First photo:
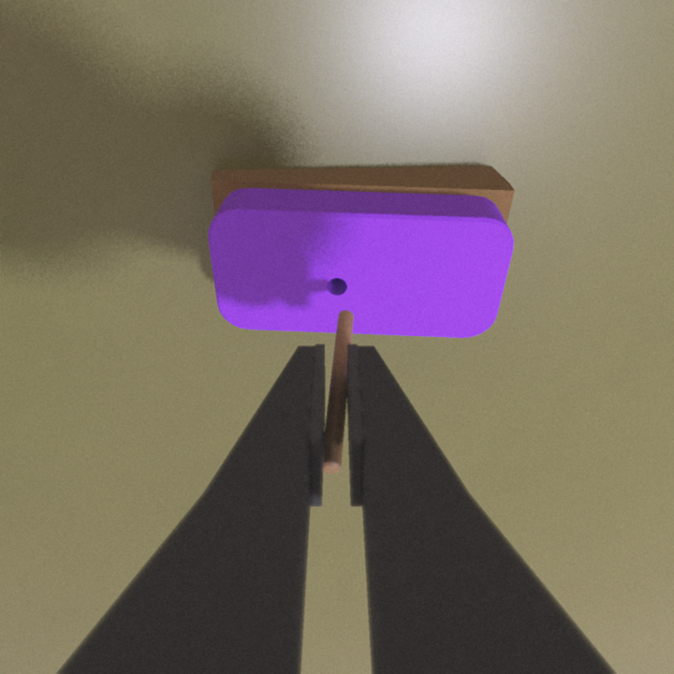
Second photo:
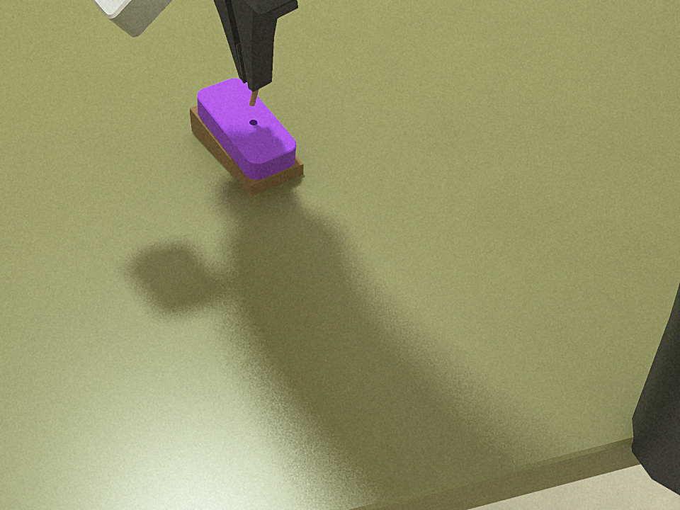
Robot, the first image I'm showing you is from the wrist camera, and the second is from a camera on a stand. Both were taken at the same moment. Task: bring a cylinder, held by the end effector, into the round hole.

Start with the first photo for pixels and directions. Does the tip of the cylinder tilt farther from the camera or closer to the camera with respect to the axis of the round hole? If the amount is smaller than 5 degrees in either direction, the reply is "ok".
closer
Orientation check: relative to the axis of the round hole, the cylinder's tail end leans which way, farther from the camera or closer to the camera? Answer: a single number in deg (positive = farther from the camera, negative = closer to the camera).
+10
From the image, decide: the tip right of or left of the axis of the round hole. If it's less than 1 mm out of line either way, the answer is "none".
right
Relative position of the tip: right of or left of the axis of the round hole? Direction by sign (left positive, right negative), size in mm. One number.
-3
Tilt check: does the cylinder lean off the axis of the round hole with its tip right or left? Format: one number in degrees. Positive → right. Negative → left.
+2
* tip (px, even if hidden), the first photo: [346, 314]
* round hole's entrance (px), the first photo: [337, 286]
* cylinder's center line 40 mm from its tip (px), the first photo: [332, 448]
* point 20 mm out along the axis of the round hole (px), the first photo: [333, 328]
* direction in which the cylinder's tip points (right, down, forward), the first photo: [0.08, -0.71, 0.69]
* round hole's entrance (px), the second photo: [253, 122]
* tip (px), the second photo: [251, 104]
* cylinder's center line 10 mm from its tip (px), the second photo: [254, 93]
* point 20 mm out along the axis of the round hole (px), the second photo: [254, 100]
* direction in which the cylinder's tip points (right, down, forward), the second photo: [-0.25, 0.64, 0.72]
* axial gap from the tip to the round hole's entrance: 14 mm
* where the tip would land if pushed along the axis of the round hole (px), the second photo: [251, 119]
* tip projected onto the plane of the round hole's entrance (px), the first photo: [347, 287]
